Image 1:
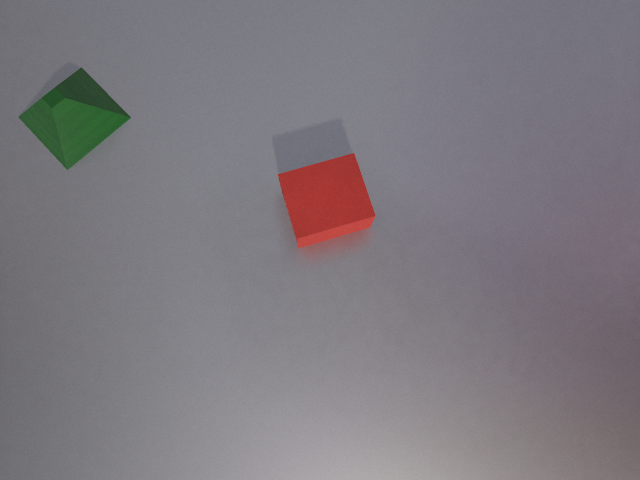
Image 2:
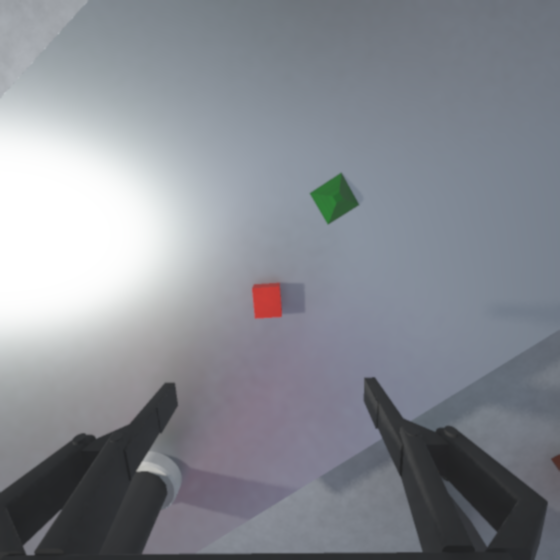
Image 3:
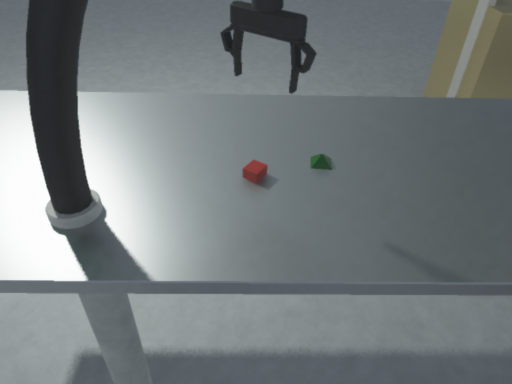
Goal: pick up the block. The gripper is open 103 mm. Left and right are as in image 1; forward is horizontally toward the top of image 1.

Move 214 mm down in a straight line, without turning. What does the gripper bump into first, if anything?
The table
